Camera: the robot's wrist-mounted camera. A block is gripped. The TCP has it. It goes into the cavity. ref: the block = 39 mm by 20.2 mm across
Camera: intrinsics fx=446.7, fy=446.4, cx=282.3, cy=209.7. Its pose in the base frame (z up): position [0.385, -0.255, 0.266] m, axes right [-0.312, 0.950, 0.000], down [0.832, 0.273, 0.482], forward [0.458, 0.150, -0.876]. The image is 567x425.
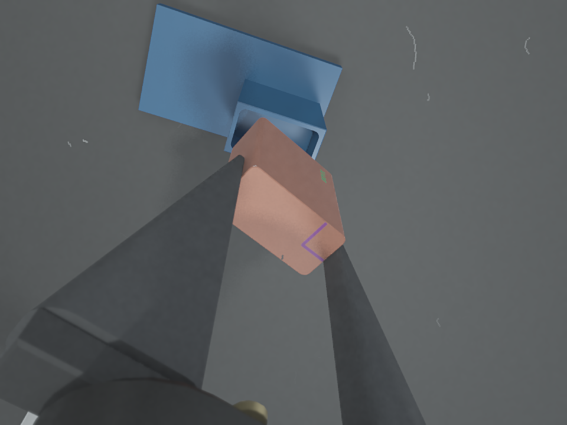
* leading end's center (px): [282, 164]
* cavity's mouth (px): [274, 140]
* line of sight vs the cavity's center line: 20°
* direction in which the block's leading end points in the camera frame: [0.01, -0.48, 0.88]
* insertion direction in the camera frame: [0.00, -0.48, 0.88]
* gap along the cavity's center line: 42.1 mm
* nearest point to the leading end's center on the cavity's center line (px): [273, 176]
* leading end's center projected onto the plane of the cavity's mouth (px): [282, 130]
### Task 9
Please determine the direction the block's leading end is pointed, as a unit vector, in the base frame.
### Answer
[0.00, 0.01, -1.00]
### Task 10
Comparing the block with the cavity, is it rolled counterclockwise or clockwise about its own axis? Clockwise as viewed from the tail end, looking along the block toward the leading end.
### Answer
clockwise
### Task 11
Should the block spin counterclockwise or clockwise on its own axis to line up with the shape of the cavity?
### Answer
counterclockwise
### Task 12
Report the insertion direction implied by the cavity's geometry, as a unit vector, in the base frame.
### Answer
[0.00, 0.00, -1.00]
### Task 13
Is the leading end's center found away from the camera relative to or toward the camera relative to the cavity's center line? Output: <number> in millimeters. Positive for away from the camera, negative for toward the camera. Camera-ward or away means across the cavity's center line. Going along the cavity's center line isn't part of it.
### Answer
-5.4
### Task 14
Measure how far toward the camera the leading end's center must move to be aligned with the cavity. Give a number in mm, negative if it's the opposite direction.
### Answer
-5.4
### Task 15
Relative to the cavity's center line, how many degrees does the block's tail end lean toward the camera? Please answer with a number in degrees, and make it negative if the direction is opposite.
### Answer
0
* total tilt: 1°
